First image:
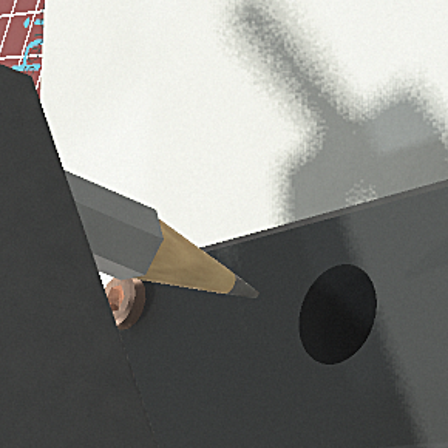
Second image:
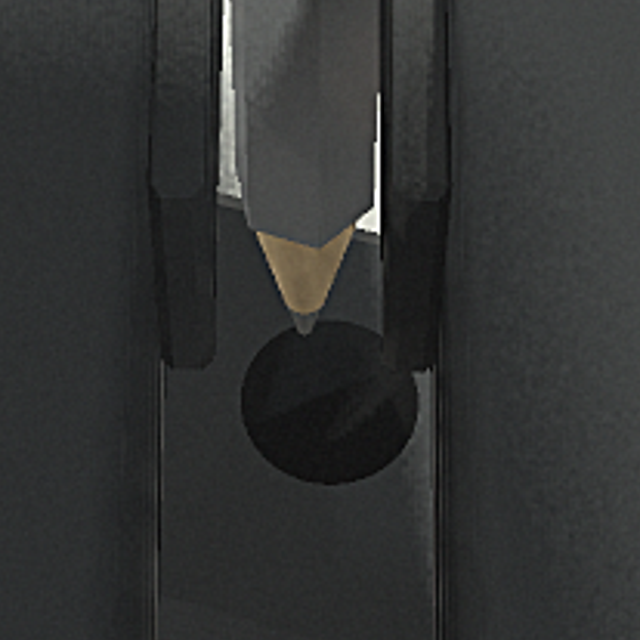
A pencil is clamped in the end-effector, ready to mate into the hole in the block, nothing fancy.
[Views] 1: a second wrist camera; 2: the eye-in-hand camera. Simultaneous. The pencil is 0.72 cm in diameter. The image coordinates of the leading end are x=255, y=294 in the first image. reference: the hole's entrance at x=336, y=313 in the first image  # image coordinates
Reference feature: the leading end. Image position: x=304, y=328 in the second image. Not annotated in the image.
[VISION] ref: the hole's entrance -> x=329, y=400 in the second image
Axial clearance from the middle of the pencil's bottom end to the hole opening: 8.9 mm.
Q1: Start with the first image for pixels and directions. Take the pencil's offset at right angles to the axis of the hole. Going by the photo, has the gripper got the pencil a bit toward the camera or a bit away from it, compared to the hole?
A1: A bit away from the camera, 0.9 mm.
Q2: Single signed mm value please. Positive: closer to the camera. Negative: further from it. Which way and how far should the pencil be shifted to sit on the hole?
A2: 0.9
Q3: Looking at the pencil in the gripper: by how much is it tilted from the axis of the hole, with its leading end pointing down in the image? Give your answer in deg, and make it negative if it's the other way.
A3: 1.7
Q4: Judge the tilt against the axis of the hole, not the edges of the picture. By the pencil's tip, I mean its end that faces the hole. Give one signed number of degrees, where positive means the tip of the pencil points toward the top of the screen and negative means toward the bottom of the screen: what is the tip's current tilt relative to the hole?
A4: -1.7
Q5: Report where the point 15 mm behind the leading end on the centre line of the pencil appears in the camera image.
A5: x=128, y=241
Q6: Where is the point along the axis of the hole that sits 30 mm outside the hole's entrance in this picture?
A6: x=85, y=216
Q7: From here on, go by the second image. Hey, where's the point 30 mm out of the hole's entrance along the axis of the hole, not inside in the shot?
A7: x=335, y=117
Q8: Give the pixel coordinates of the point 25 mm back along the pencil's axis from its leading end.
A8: x=304, y=58
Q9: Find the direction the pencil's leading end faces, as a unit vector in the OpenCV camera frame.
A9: [0.02, 0.66, 0.75]
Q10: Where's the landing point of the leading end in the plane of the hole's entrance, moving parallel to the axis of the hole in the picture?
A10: x=304, y=403
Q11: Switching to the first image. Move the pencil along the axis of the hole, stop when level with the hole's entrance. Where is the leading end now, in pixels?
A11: x=326, y=321
